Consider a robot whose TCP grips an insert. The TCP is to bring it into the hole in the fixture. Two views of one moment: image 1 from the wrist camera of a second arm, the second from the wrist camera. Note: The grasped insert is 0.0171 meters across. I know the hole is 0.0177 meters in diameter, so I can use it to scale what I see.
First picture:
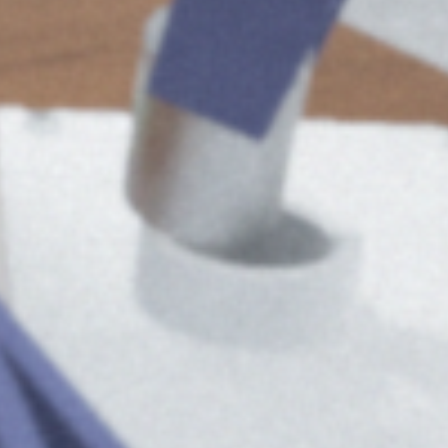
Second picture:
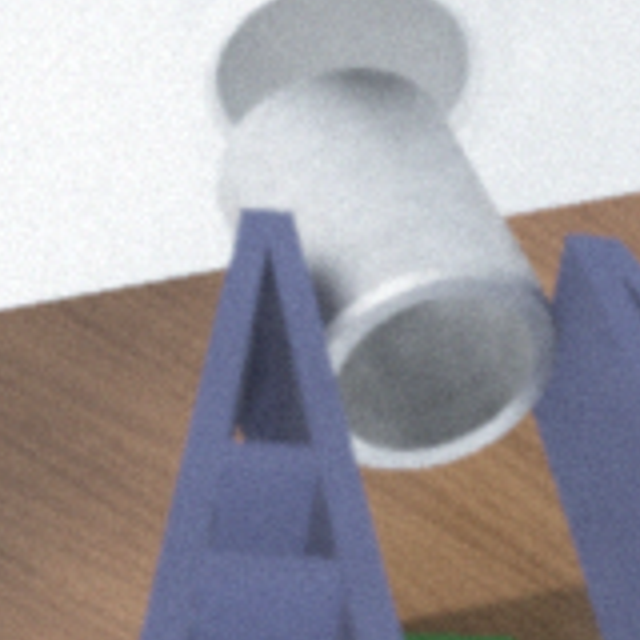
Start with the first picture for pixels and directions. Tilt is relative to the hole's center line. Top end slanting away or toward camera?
toward

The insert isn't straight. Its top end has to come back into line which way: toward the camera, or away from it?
away

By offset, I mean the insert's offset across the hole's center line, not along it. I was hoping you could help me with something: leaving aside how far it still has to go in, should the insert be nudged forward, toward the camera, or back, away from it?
forward

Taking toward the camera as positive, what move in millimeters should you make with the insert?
1 mm

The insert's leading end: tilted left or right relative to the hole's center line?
left
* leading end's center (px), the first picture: (200, 197)
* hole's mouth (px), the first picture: (250, 229)
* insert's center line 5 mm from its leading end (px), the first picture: (206, 160)
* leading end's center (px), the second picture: (332, 167)
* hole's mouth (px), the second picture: (344, 82)
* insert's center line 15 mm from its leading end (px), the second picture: (402, 311)
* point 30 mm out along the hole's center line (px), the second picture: (403, 425)
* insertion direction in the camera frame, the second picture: [-0.01, -0.63, 0.78]
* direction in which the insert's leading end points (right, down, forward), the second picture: [-0.19, -0.54, 0.82]
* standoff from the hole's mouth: 3 mm
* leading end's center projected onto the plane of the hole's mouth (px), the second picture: (328, 141)
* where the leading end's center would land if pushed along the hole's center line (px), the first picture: (198, 219)

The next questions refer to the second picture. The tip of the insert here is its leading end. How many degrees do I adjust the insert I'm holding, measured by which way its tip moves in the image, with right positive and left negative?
11°

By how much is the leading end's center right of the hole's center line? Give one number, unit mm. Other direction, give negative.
-2

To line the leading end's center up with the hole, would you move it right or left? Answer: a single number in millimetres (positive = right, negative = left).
2
